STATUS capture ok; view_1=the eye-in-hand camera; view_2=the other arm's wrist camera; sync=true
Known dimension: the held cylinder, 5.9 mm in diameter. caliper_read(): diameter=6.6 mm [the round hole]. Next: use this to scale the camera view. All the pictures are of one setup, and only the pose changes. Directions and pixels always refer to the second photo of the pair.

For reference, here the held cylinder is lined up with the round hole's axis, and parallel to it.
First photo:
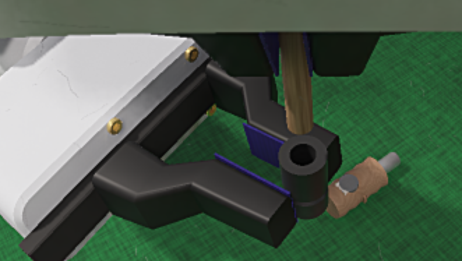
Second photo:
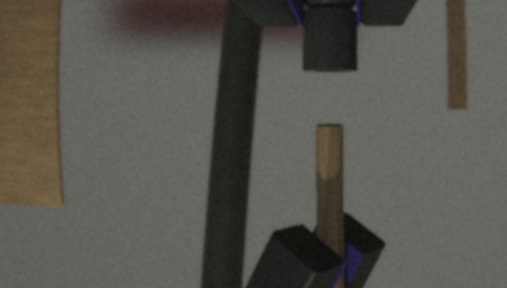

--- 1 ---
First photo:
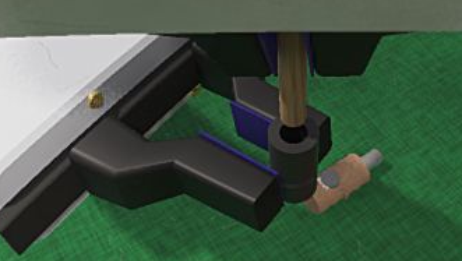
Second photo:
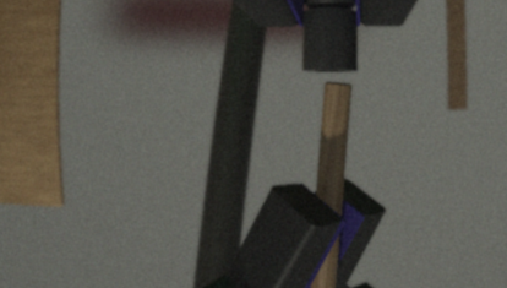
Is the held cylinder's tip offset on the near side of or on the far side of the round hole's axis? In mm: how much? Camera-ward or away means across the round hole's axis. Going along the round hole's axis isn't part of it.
Near side, 1.5 mm
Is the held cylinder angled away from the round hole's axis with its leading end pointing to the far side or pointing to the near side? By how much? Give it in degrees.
Near side, 3 deg
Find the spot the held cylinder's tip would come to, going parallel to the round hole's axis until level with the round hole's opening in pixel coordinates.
(338, 70)
